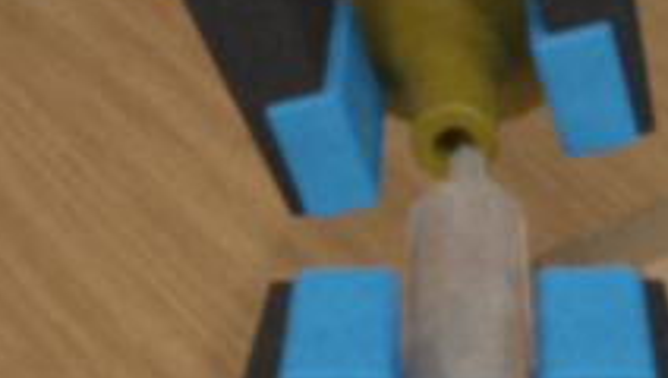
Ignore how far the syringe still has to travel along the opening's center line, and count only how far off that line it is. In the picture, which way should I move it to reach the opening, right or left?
left
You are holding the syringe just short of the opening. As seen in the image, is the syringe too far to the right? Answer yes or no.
Yes
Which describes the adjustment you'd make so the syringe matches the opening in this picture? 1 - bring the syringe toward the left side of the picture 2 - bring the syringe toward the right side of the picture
1
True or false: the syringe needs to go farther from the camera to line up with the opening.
True
